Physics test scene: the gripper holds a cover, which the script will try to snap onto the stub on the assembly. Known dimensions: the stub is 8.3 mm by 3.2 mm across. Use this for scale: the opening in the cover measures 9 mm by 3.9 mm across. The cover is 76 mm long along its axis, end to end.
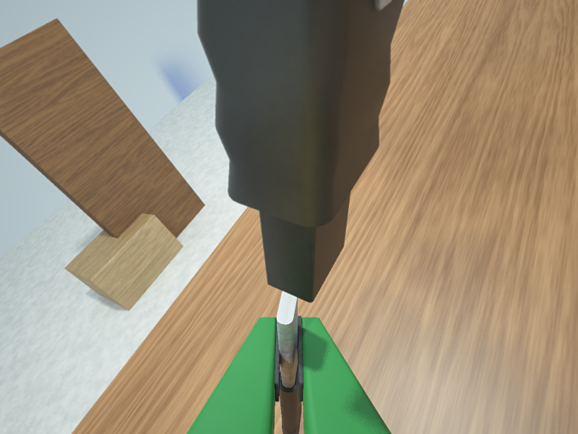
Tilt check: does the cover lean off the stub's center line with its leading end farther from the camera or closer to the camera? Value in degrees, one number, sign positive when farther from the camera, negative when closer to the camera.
1.7
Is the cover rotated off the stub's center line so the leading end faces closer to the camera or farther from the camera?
farther
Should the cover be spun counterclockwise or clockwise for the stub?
Counterclockwise
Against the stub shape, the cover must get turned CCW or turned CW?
CCW
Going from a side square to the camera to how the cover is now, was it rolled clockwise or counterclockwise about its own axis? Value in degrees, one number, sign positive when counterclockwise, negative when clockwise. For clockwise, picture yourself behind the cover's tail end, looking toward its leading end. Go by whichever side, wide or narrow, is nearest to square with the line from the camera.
-25.2
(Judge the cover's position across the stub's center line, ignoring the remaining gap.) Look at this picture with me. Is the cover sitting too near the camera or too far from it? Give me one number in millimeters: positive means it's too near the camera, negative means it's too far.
+2.2 mm
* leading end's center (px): (307,264)
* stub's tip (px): (287,305)
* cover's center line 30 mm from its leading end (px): (310,80)
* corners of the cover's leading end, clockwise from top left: (303,230), (344,245), (312,305), (265,284)
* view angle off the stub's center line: 33.7 degrees
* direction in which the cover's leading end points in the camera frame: [0.03, 0.72, 0.69]
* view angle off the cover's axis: 38.5 degrees
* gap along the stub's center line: 14.8 mm
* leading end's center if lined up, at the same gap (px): (285,254)
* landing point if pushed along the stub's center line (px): (306,314)
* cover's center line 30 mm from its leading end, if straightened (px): (311,77)
